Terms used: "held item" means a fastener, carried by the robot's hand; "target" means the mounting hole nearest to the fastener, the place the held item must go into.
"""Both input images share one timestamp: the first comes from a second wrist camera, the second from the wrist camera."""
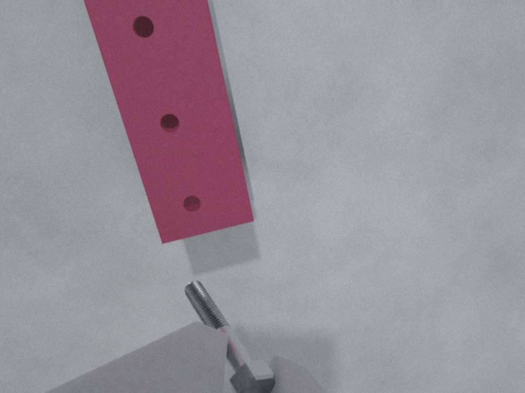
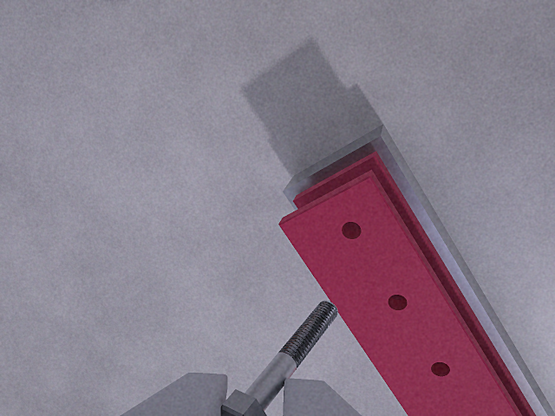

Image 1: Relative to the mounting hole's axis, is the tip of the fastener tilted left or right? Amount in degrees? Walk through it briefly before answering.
Tip at (193, 288)
20 mm back along its center line: (233, 352)
If it were straight, that would be at (197, 357)
The difference has a component of 37.0 px right
At about 6.03 px/mm, that's 37.0 / 6.03 = 6.1 mm
Its tail end leans asin(6.1 / 20) = 18° that way, so its tip points left
Final answer: 18° left
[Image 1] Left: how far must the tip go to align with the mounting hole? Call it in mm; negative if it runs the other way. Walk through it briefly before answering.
Tip at (193, 288), mounting hole at (192, 203)
Gap along the axis ≈ 39.8 mm
Pushed straight in, it lands at (188, 211)
Its miss has a component of 4.0 px left
Scale that way ≈ 3.44 px/mm
Offset = 4.0 / 3.44 = 1.2 mm
Final answer: -1.2
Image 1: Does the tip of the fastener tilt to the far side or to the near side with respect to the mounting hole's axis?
Near side
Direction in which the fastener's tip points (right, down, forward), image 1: [-0.48, -0.38, 0.79]
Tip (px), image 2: (328, 308)
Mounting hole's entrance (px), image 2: (351, 230)
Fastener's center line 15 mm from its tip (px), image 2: (286, 361)
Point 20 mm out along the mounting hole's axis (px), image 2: (341, 267)
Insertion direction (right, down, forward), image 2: [0.27, -0.39, 0.88]
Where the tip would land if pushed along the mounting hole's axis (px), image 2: (352, 221)
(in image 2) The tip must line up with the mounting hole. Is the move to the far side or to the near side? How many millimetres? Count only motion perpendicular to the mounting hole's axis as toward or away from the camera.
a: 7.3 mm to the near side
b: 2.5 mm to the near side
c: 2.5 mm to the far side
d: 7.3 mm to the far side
c
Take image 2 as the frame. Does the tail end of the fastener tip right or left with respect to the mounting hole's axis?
Left
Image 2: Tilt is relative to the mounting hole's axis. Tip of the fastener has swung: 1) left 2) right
2
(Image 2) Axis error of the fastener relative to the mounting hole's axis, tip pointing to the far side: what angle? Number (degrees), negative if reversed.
-8
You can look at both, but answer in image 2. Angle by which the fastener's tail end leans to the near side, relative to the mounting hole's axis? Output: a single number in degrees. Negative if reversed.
-8
